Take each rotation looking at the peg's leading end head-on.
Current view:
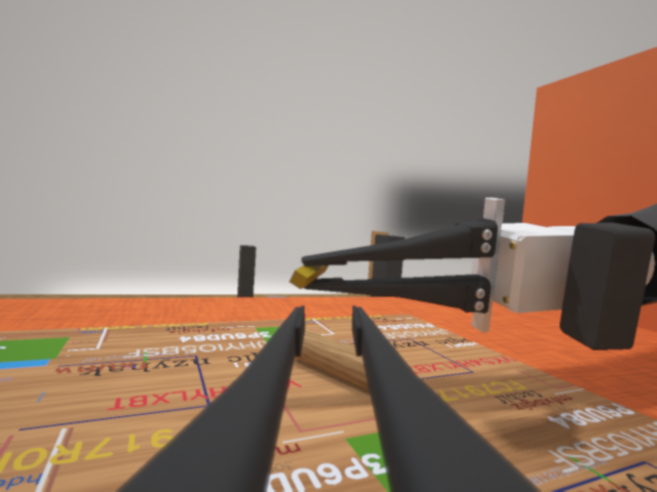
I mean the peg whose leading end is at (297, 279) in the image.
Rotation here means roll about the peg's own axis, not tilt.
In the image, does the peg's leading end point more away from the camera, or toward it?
toward
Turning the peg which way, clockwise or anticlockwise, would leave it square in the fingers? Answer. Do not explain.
anticlockwise
